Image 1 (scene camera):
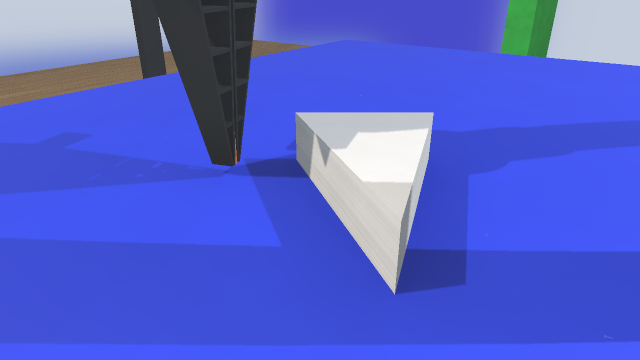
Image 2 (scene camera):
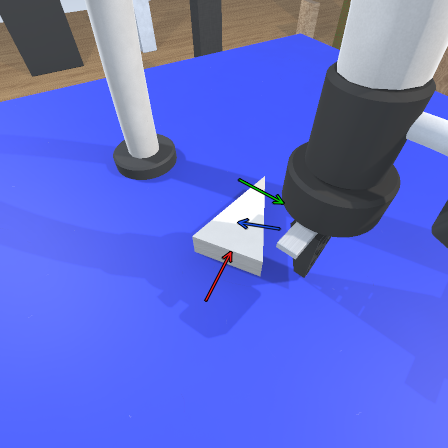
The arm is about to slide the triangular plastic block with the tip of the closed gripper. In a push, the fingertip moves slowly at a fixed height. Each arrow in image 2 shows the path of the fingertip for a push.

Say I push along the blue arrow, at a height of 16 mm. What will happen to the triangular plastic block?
It slides, and turns counterclockwise by about 15° (seen from above).
